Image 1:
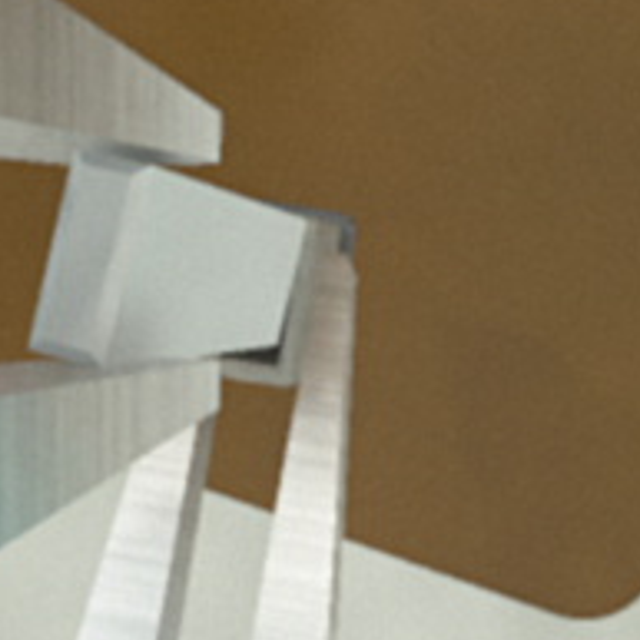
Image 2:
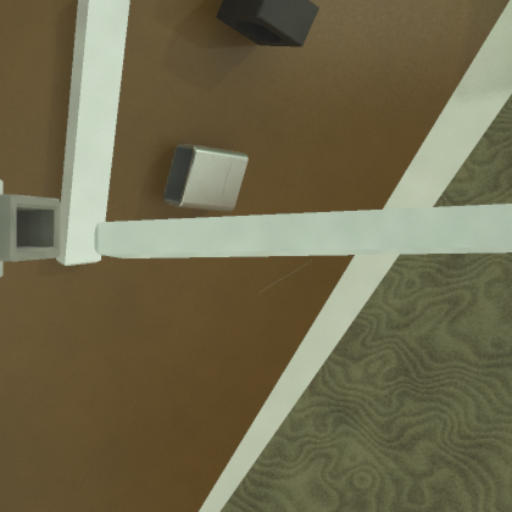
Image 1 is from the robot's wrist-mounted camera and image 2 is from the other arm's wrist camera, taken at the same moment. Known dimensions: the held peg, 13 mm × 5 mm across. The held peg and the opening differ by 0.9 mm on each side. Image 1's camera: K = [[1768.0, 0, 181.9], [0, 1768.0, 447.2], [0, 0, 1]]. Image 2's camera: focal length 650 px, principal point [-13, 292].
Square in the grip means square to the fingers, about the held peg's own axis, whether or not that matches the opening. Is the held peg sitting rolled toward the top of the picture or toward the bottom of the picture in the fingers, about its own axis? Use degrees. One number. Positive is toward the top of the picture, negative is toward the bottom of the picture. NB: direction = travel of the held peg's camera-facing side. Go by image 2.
+14
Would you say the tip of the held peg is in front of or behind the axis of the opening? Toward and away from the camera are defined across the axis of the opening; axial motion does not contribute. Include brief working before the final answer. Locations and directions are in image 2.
Leading end at [106, 241], opening at [38, 228]
Gap along the axis ≈ 11.3 mm
Pushed straight in, it lands at [45, 241]
Its miss has a component of 6.5 px away from the viewer
Scale that way ≈ 2.56 px/mm
Offset = 6.5 / 2.56 = 2.5 mm
So: behind
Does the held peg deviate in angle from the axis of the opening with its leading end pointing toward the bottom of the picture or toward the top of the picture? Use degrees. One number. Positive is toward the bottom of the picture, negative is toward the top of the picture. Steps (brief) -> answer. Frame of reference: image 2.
Leading end at [106, 241]
50 mm back along its center line: [482, 230]
If it were straight, that would be at [482, 242]
The difference has a component of 12.1 px toward the top of the picture
At about 7.93 px/mm, that's 12.1 / 7.93 = 1.5 mm
Its rear end leans asin(1.5 / 50) = 2° that way, so its leading end points toward the bottom of the picture
So: +2
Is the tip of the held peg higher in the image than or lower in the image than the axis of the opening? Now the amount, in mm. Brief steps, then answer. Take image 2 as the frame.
Leading end at [106, 241], opening at [38, 228]
Gap along the axis ≈ 11.3 mm
Pushed straight in, it lands at [45, 241]
Its miss has a component of 13.2 px toward the bottom of the picture
Scale that way ≈ 5.8 px/mm
Offset = 13.2 / 5.8 = 2.3 mm
So: 2.3 mm lower
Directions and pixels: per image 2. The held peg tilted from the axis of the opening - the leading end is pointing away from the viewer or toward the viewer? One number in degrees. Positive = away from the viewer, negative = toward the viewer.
-1
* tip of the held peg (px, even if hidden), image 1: [269, 277]
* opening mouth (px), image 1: [258, 296]
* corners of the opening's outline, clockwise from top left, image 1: [238, 224], [299, 234], [278, 367], [217, 357]
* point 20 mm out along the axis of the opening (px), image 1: [231, 299]
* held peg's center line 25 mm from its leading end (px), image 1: [226, 272]
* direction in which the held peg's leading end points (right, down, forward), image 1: [0.20, -0.08, 0.98]
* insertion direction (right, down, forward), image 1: [0.17, -0.10, 0.98]
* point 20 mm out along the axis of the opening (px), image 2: [154, 227]
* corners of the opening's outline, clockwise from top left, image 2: [18, 206], [56, 209], [56, 247], [18, 249]
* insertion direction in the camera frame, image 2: [-0.86, -0.04, 0.51]
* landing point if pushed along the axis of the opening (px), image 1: [282, 276]
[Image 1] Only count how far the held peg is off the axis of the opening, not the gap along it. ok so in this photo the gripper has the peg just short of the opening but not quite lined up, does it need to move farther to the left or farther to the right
farther to the left
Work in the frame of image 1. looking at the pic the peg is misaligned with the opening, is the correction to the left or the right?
to the left
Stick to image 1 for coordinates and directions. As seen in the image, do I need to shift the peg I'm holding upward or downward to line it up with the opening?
downward
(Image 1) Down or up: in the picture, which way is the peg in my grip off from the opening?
up
